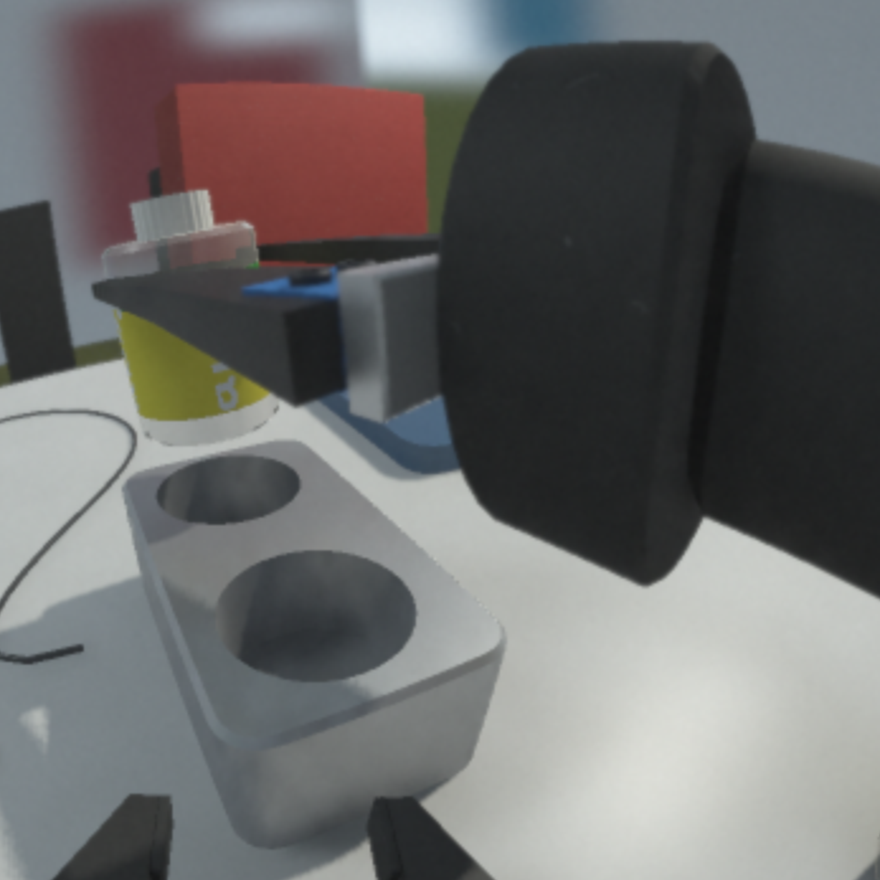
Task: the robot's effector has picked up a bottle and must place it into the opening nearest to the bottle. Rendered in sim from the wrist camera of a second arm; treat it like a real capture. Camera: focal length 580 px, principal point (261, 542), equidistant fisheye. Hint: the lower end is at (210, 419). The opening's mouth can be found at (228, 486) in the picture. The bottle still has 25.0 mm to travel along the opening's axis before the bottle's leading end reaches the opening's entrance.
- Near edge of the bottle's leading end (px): (213, 443)
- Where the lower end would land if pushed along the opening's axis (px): (218, 484)
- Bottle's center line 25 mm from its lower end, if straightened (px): (203, 348)
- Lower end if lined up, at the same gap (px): (220, 420)

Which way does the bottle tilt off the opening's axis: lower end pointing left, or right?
Right

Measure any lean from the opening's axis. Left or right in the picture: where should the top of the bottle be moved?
Right

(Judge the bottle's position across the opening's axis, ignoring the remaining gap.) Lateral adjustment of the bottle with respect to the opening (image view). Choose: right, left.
Right

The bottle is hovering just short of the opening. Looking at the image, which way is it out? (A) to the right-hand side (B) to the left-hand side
B
